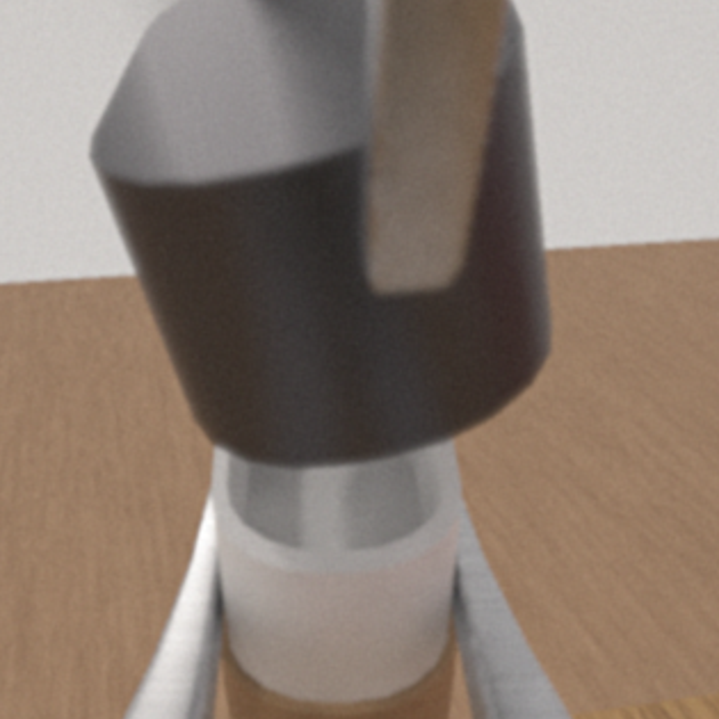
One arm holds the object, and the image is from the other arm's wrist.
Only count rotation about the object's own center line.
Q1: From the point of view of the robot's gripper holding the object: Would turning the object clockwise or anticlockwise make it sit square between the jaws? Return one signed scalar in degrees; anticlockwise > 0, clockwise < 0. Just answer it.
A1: 12.6
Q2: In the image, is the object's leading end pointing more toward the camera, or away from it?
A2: away
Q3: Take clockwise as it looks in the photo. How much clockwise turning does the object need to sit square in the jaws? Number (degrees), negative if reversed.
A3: -12.6
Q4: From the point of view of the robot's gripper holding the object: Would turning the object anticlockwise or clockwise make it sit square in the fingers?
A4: anticlockwise
